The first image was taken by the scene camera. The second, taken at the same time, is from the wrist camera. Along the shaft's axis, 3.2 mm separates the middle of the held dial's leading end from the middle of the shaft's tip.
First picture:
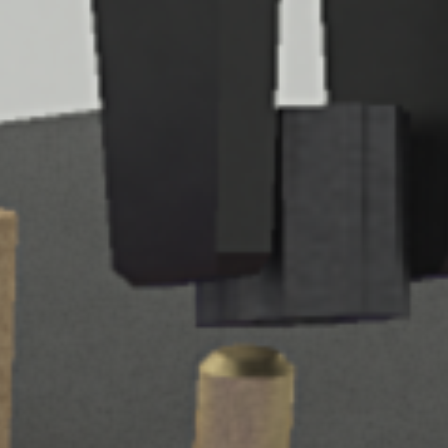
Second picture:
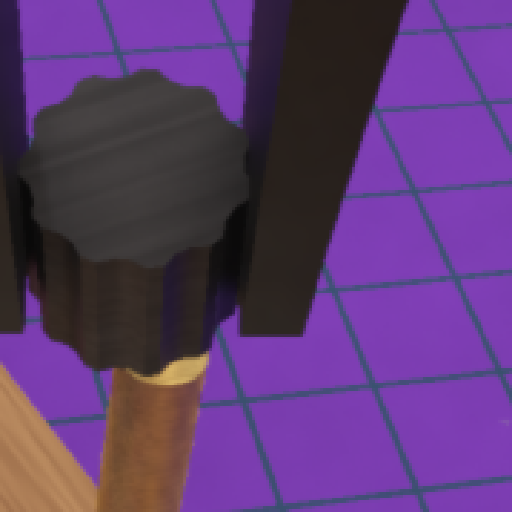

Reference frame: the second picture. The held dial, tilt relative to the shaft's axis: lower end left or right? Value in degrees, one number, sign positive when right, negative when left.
3
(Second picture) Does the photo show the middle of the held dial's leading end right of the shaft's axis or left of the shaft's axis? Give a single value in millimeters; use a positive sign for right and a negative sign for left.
-3.3
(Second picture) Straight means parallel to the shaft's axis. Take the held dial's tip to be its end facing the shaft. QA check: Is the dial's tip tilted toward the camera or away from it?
The tip is tilted 16° away from the camera.
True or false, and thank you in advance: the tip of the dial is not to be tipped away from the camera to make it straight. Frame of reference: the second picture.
True
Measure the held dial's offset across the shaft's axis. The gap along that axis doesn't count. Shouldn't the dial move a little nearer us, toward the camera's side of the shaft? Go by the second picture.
Yes
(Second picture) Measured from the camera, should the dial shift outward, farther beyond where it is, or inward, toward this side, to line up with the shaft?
Inward
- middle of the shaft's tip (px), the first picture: (248, 352)
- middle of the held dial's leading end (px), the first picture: (300, 321)
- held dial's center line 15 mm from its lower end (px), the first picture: (300, 149)
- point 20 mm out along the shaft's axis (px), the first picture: (263, 126)
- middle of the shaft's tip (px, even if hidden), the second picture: (163, 339)
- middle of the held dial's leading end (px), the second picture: (134, 283)
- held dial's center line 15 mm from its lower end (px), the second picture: (135, 185)
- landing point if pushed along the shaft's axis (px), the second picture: (130, 309)
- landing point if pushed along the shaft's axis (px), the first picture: (298, 356)
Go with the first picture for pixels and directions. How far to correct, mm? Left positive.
4.4 mm
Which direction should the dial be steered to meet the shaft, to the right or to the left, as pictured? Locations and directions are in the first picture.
It should be steered to the left.
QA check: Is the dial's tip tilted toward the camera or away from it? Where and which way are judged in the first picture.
The tip is tilted 15° toward the camera.
